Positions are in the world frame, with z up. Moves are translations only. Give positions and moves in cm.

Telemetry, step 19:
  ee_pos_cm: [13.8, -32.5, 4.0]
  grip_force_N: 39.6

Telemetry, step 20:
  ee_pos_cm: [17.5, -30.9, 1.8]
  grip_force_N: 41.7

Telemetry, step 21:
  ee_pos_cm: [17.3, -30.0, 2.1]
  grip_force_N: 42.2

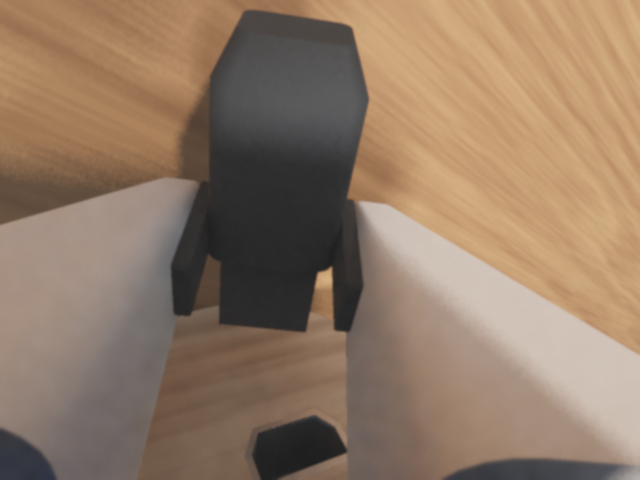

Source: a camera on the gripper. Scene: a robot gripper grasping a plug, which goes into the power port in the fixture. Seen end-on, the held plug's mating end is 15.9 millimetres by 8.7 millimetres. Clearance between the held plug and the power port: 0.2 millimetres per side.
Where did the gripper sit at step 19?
[13.8, -32.5, 4.0]
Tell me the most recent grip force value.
42.2 N
